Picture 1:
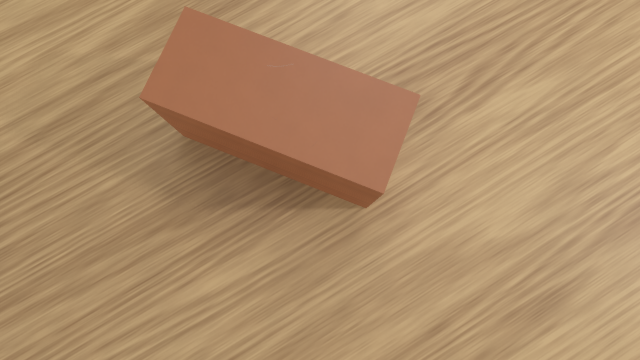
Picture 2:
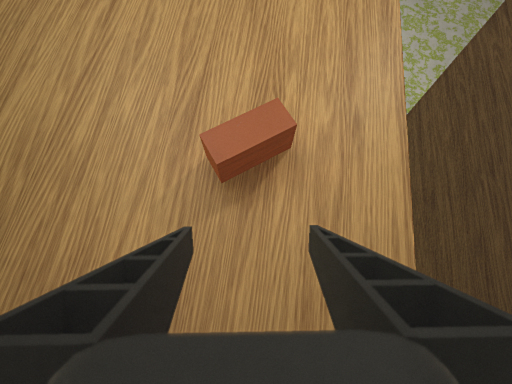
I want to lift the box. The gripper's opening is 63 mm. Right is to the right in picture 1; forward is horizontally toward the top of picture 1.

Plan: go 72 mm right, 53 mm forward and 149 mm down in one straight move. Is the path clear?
Yes.
